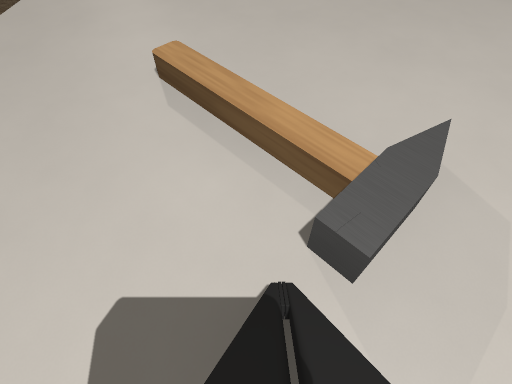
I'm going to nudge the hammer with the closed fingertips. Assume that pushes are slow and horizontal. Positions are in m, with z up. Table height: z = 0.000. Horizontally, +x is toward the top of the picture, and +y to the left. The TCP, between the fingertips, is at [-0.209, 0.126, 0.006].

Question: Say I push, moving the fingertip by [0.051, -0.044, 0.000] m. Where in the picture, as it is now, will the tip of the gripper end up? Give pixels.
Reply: [363, 189]

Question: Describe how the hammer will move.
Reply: It slides along with almost no turn.

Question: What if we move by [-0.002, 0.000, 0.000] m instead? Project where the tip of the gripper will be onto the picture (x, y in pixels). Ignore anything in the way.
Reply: [281, 291]
